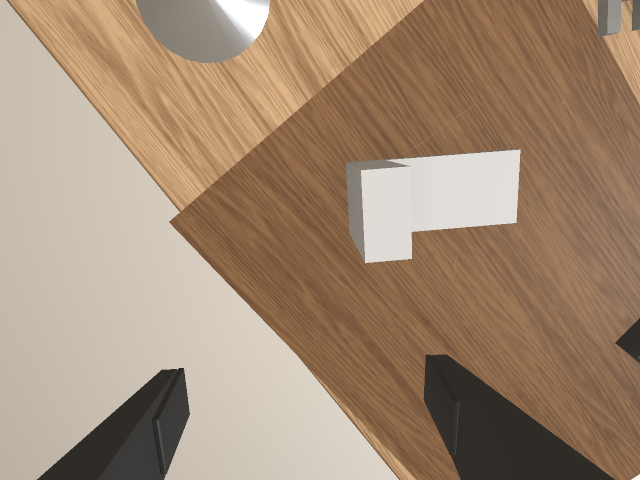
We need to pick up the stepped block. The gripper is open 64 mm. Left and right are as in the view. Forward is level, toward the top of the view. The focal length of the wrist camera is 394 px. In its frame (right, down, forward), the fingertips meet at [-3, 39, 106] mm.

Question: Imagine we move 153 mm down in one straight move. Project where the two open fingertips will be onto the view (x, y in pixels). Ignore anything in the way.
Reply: [251, 242] and [350, 238]

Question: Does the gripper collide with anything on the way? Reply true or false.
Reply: true

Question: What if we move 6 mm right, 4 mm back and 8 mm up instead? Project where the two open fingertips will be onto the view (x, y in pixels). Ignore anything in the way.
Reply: [204, 423] and [455, 408]
